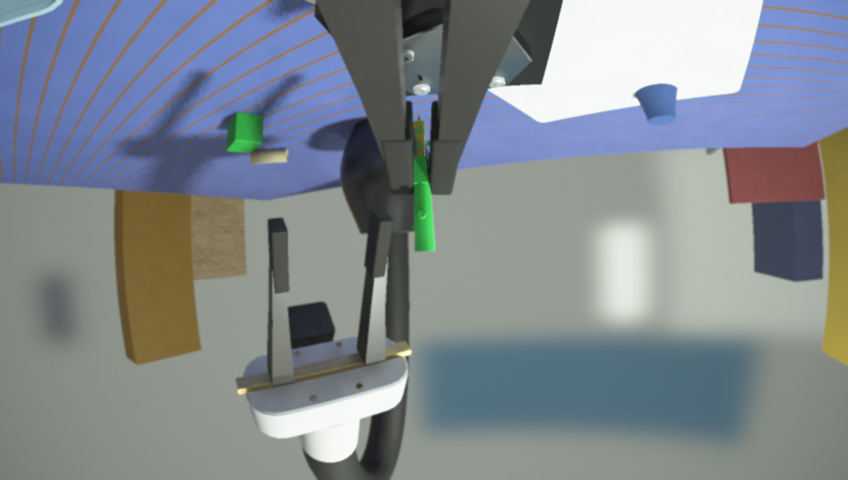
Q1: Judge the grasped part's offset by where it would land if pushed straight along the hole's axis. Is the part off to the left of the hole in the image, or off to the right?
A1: It's off to the left.

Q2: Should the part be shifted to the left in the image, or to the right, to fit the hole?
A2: It should be shifted to the right.

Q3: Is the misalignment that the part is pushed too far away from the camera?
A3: No

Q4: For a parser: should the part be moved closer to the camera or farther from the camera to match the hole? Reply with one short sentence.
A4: It should be moved farther from the camera.

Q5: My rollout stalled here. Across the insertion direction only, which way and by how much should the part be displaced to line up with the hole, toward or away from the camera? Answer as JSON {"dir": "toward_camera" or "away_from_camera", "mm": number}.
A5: {"dir": "away_from_camera", "mm": 3.1}
